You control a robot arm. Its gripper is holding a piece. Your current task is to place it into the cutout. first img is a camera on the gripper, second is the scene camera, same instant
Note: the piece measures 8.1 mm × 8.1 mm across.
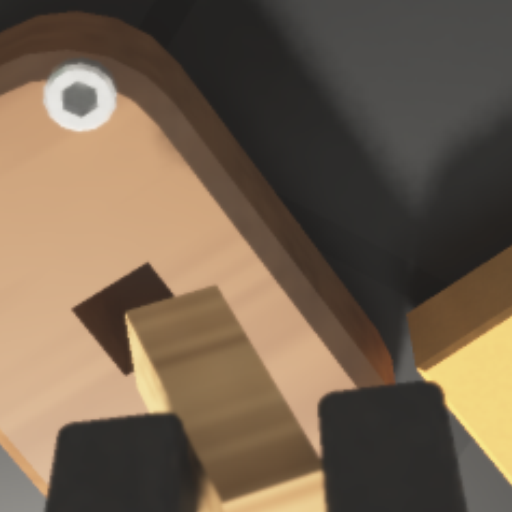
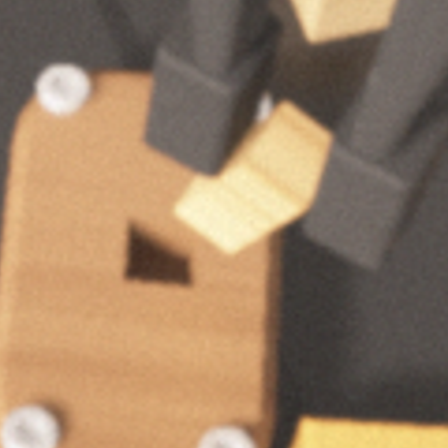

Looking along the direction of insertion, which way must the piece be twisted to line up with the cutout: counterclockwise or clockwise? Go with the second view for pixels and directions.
counterclockwise
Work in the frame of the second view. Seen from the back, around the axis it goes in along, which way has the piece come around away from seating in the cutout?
Clockwise
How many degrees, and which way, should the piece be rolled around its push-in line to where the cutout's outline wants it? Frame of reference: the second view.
27° counterclockwise.
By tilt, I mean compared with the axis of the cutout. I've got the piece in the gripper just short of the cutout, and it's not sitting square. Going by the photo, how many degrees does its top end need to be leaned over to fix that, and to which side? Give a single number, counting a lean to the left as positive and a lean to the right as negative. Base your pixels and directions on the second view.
14°
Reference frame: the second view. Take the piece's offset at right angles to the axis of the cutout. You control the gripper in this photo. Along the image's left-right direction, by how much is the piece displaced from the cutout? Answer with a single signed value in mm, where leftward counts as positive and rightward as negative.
-5.5 mm
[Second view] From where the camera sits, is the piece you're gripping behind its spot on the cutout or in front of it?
Behind
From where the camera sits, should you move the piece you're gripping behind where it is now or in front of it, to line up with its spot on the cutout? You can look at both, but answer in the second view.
In front
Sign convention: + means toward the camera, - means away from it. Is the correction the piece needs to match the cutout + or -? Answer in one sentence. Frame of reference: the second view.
The correction is +.
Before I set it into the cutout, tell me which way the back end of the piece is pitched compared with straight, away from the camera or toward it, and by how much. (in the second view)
Toward the camera by 14°
